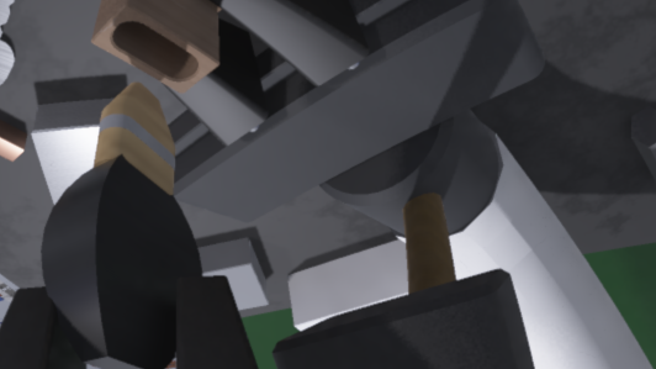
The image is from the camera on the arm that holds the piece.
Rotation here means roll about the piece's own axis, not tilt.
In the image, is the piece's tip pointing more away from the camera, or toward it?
away

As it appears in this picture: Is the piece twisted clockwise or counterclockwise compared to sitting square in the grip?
counterclockwise
